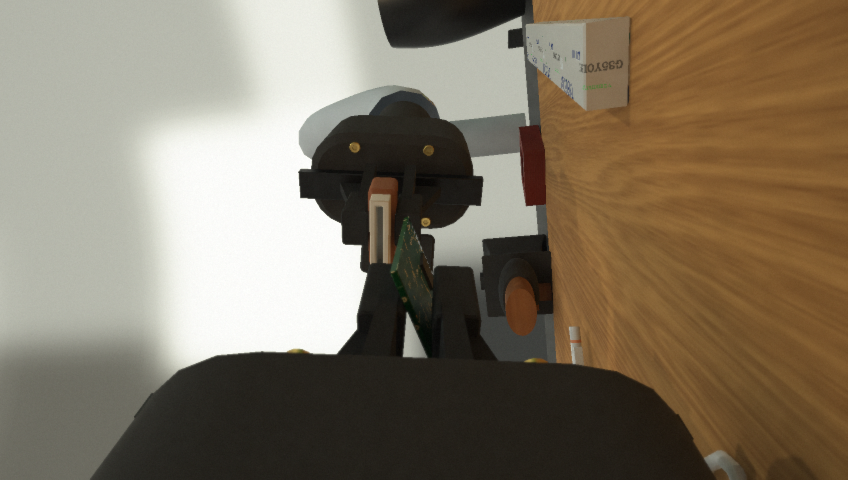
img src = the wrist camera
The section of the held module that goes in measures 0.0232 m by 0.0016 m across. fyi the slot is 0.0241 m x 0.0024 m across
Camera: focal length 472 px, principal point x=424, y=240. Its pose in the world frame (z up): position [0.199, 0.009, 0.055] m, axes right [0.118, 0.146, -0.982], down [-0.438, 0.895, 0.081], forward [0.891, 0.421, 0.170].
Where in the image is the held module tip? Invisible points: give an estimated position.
x=419, y=248
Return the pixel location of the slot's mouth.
x=379, y=237
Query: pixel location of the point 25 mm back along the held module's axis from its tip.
x=417, y=269
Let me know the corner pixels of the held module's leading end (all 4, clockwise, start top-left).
x=404, y=217, x=408, y=216, x=434, y=277, x=429, y=279
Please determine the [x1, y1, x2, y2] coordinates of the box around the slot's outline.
[376, 207, 382, 266]
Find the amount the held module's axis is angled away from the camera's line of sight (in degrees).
15
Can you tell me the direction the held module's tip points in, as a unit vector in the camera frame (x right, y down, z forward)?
[0.01, -0.24, 0.97]
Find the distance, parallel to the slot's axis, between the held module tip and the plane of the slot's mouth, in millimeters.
12.0 mm
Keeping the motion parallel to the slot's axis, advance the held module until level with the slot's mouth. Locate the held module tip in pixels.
x=420, y=233
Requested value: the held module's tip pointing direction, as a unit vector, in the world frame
[0.97, 0.20, 0.14]
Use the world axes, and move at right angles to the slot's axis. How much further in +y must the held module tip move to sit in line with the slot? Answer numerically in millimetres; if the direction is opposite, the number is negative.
-0.4
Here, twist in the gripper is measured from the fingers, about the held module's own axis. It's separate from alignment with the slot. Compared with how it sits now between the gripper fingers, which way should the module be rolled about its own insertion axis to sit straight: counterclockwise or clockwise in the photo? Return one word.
clockwise
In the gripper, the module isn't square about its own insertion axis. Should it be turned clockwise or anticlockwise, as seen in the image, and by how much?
clockwise, 24°
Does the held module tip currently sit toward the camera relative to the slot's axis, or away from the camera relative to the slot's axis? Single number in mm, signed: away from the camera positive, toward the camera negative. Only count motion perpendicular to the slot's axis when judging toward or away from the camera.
-4.1
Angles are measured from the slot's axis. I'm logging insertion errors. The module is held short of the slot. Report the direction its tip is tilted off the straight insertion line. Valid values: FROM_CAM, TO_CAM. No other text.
FROM_CAM
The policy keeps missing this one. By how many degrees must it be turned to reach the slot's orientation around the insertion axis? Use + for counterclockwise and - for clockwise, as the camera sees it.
-24°
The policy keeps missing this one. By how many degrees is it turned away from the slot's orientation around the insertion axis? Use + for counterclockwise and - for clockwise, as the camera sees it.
24°
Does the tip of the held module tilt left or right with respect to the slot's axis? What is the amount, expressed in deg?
1° right
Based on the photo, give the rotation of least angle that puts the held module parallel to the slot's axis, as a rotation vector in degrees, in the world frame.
[1, 2, -11]
